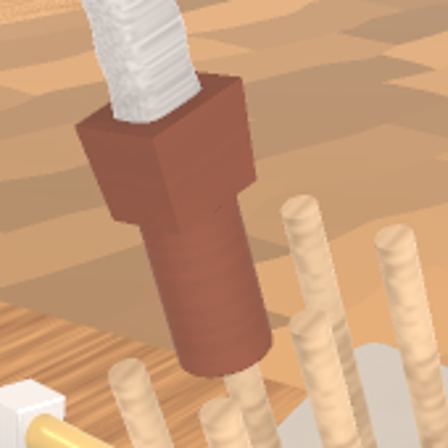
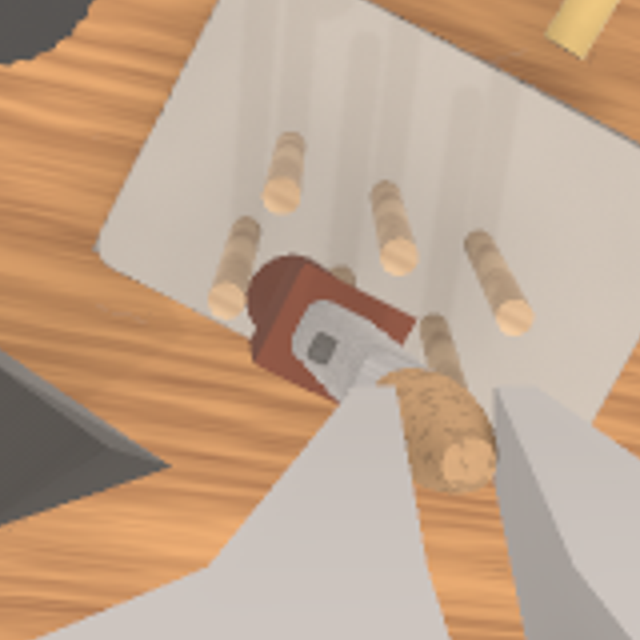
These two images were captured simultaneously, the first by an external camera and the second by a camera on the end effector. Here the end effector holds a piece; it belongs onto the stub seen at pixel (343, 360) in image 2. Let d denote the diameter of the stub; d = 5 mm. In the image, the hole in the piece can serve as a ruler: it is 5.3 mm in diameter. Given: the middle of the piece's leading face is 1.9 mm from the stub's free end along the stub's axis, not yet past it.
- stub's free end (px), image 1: (308, 321)
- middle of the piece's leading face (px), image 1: (226, 351)
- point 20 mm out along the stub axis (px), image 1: (275, 195)
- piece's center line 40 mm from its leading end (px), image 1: (143, 52)
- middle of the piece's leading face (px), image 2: (290, 299)
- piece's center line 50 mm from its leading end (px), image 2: (362, 365)
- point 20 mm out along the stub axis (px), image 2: (344, 396)
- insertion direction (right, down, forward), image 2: [0.00, -0.21, 0.98]
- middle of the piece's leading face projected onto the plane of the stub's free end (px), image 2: (291, 296)
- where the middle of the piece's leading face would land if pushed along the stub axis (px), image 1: (229, 362)

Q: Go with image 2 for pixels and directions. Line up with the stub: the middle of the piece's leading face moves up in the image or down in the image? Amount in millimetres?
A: down, 8.8 mm

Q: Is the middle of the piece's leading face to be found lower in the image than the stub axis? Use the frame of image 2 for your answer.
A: no

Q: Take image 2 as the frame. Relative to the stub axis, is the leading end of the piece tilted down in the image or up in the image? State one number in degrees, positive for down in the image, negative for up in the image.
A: 3

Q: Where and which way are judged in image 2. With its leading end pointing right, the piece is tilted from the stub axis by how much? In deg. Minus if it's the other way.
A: -10
